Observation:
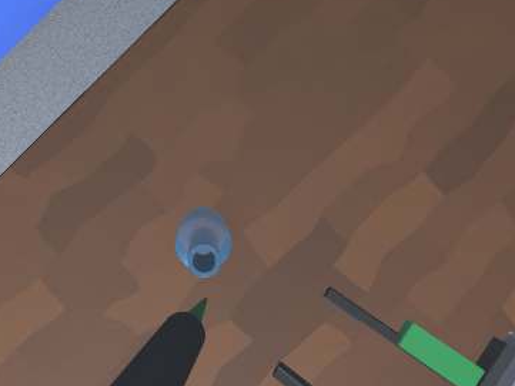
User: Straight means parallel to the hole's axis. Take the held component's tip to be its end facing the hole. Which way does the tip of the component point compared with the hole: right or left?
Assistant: Right
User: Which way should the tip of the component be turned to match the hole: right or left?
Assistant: Left
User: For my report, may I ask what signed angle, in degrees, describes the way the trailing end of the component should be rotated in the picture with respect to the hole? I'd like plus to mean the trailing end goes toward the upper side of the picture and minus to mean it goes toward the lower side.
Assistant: -5°
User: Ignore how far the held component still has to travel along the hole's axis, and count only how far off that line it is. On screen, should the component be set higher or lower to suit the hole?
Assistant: higher
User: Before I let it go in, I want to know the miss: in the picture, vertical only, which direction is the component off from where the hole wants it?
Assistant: Down
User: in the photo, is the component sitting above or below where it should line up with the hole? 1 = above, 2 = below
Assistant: 2
